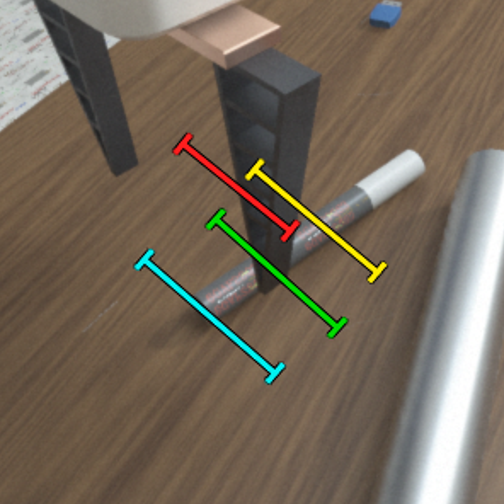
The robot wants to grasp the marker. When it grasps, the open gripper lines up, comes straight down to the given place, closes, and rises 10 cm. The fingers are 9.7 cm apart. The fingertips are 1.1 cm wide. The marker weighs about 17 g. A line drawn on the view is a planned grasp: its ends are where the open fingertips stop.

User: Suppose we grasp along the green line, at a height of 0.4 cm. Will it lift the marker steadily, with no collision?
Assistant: Yes
